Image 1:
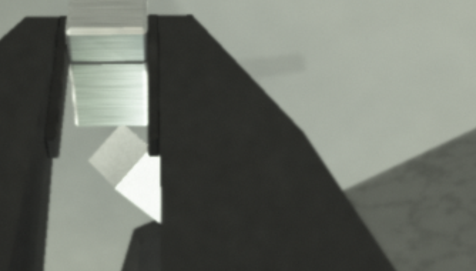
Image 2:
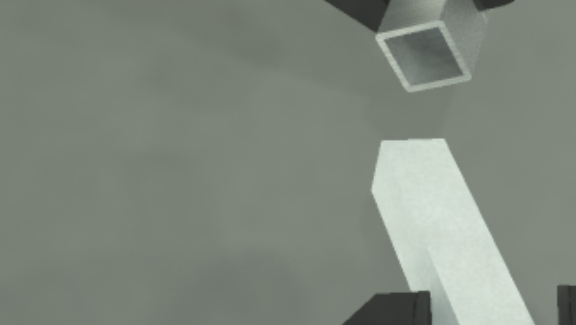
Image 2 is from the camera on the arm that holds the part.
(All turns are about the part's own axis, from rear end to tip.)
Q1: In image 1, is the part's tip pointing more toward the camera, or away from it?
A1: Toward
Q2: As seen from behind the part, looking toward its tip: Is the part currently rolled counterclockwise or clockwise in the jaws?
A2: Clockwise
